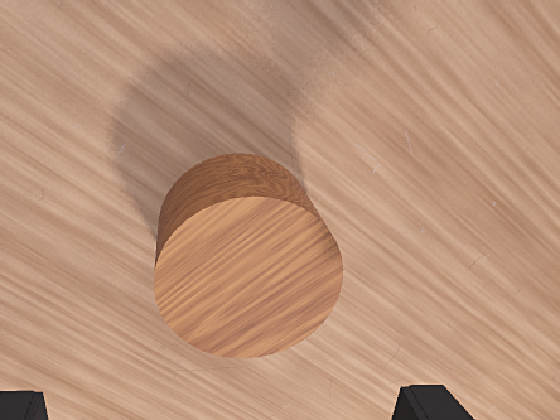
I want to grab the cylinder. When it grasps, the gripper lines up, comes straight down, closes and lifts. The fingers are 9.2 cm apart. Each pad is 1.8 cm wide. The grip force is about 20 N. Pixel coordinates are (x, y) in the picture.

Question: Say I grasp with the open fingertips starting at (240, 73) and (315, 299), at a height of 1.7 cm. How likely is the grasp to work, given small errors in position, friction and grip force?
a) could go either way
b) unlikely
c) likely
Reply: a
